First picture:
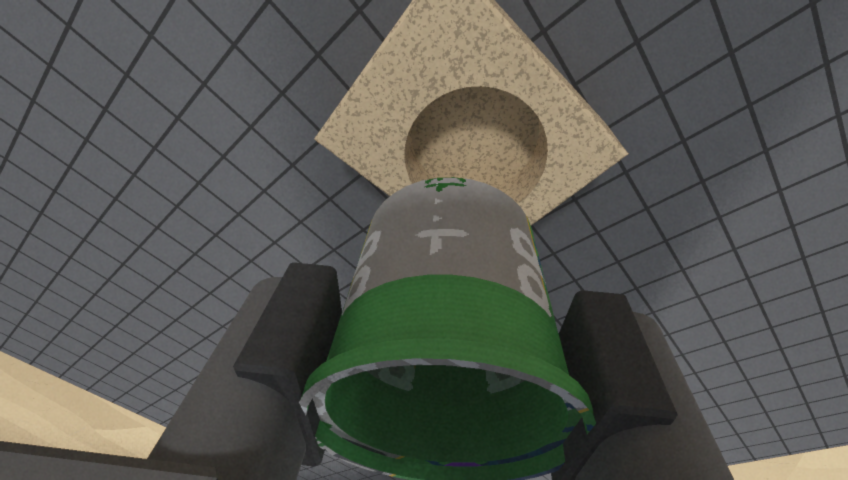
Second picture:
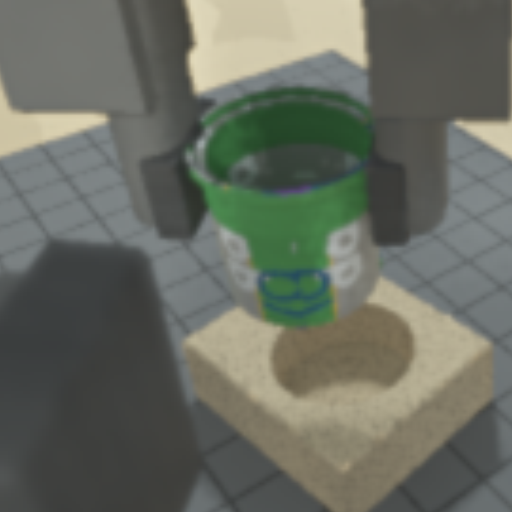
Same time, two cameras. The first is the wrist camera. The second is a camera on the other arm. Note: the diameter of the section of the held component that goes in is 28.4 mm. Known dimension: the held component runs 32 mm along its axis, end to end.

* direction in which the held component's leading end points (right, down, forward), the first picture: [0.07, -0.67, 0.74]
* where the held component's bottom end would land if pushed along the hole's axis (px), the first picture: (453, 177)
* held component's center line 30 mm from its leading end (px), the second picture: (287, 143)
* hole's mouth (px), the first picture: (474, 159)
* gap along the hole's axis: 25.0 mm

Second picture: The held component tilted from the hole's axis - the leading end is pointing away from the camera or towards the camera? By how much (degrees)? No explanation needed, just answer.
away, 4 deg

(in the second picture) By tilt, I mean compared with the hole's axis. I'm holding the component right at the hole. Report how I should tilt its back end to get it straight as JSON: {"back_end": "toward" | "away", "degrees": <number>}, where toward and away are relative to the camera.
{"back_end": "away", "degrees": 4}
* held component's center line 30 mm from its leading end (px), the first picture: (443, 421)
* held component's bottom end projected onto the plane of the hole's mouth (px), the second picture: (320, 365)

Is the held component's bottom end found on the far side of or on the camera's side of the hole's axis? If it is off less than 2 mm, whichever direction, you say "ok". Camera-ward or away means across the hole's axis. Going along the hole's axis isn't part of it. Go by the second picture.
camera's side

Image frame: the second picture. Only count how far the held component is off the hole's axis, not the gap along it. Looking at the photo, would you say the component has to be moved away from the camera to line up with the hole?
Yes
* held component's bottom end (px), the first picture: (449, 246)
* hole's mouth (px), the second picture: (343, 349)
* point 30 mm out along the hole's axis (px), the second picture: (329, 237)
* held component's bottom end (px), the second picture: (306, 272)

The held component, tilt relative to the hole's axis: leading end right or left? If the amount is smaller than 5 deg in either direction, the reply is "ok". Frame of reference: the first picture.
ok

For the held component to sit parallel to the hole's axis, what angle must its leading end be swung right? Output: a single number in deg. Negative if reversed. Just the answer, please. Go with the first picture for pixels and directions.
1
